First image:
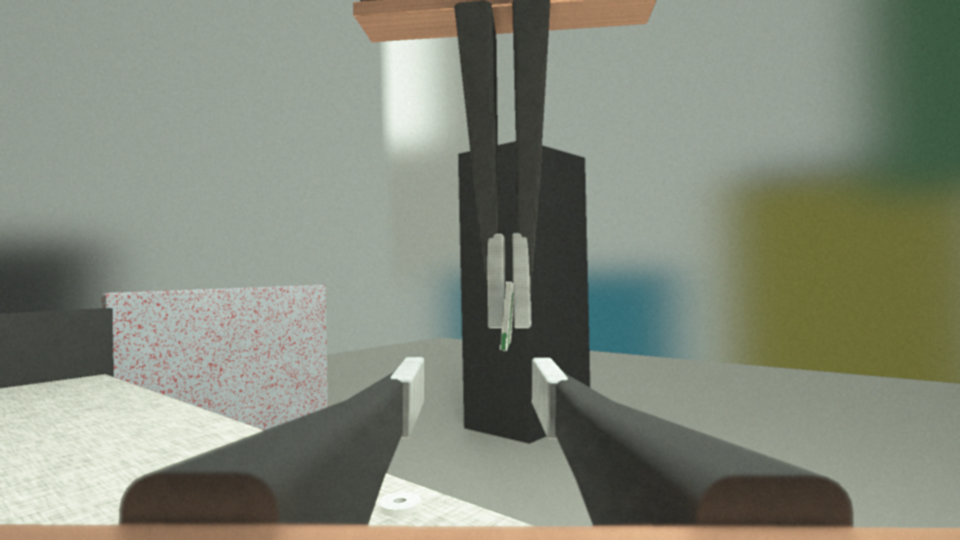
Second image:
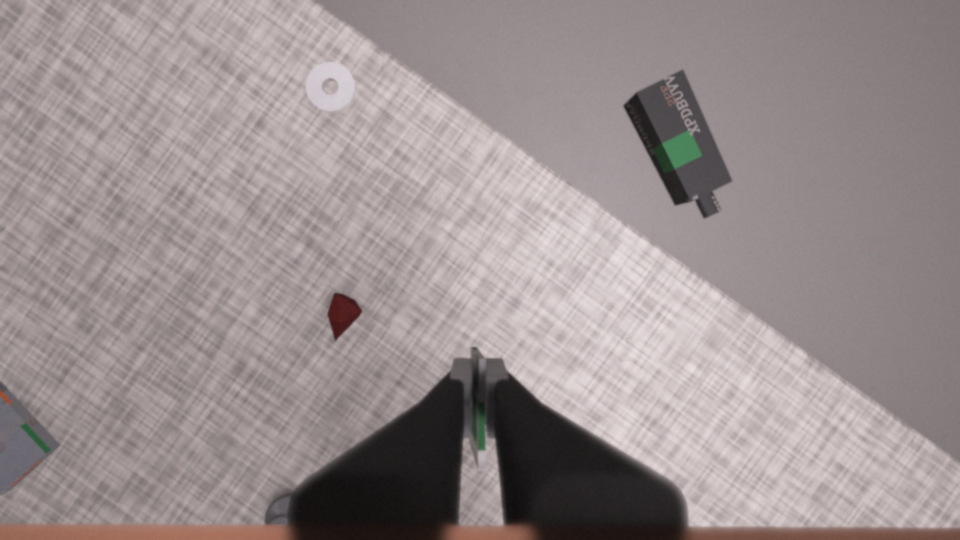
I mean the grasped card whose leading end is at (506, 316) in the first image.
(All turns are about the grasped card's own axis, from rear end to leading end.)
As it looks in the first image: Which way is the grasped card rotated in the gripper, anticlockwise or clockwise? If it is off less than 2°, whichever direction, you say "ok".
Clockwise
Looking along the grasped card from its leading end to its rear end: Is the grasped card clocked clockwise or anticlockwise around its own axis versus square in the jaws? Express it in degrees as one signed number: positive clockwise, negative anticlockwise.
6
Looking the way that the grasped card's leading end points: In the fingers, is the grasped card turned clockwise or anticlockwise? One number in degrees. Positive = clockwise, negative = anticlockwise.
-6
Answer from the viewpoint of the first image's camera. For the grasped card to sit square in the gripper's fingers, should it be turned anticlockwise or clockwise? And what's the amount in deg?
Anticlockwise, 6°
